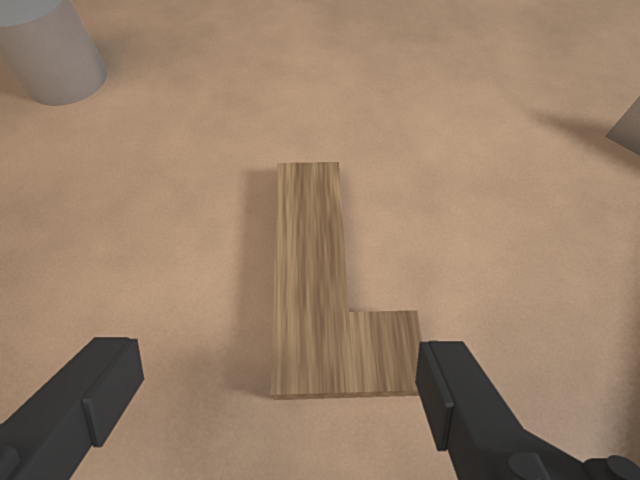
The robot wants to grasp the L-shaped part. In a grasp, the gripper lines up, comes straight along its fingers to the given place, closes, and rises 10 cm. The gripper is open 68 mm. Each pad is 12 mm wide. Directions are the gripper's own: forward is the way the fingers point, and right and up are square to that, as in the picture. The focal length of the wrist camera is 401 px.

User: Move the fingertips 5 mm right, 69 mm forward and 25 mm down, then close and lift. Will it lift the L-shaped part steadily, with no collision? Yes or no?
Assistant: No
